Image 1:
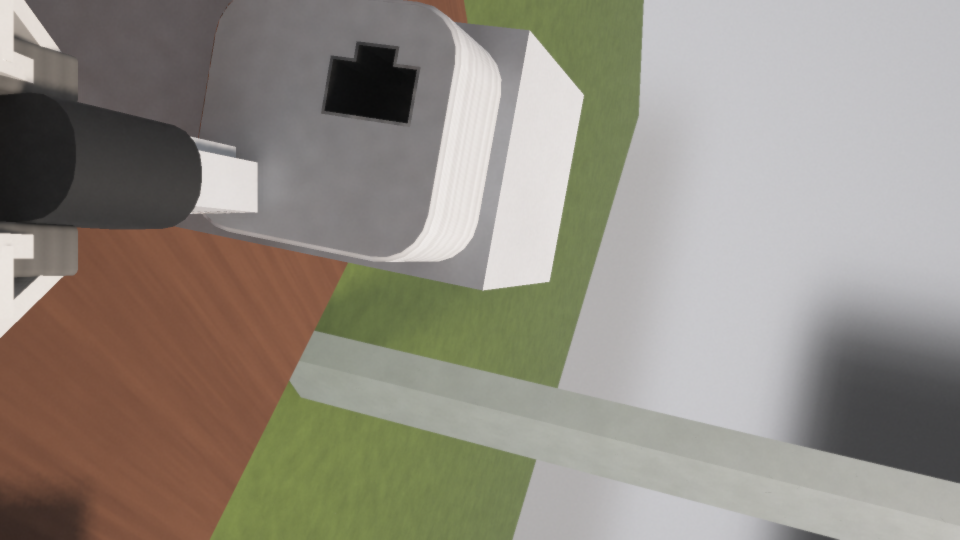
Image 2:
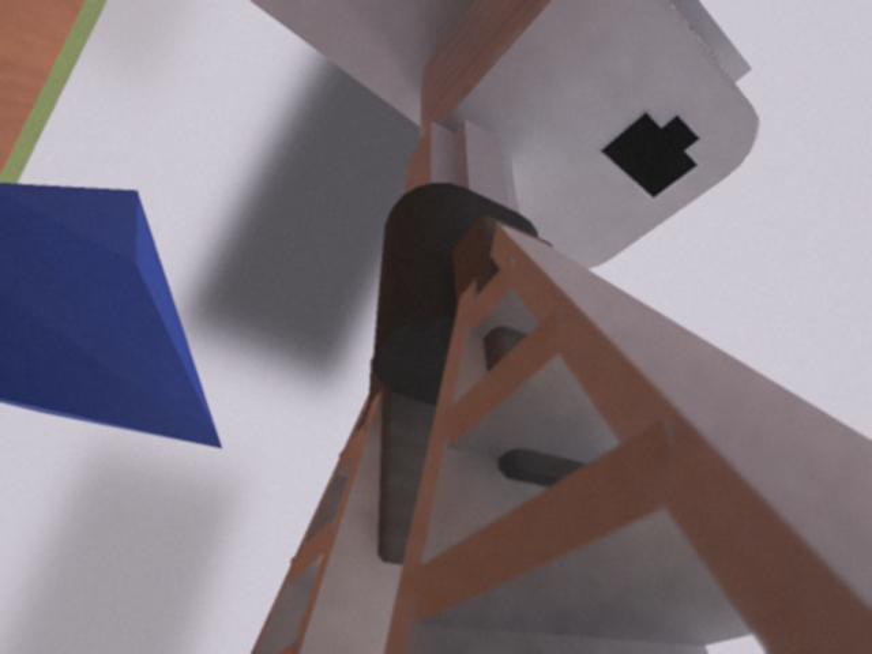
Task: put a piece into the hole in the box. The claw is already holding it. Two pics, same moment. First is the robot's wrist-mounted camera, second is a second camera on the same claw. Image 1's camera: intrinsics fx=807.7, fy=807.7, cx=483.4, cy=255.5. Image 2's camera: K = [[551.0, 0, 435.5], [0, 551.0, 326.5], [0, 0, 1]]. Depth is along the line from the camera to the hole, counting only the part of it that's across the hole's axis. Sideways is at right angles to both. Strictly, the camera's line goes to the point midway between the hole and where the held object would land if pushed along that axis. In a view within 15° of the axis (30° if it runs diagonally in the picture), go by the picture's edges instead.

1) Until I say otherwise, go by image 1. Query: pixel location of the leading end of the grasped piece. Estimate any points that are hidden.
[221, 188]

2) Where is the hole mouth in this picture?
[369, 90]

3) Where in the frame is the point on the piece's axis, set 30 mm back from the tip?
[35, 162]

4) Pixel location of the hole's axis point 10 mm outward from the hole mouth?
[333, 73]

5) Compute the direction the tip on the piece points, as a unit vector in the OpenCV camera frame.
[0.30, 0.01, 0.95]

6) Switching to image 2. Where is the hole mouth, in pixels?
[649, 157]

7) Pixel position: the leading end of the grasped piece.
[458, 161]

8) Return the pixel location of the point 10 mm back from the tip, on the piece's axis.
[461, 209]

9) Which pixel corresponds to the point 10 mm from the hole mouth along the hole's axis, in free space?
[672, 205]

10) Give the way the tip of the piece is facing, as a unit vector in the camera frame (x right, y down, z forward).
[0.00, -0.75, 0.66]

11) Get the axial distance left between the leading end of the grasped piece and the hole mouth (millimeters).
0.3 mm

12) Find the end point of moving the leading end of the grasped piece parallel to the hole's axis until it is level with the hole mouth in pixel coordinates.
[458, 160]

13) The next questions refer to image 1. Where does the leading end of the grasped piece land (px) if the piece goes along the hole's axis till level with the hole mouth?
[222, 189]

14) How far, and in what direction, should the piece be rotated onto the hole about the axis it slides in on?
11 degrees clockwise

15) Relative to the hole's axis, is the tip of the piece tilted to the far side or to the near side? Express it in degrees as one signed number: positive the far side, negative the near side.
-1

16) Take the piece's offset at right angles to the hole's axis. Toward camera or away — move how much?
17.5 mm toward the camera.

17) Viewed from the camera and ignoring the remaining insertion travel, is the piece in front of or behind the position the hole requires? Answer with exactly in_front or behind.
behind
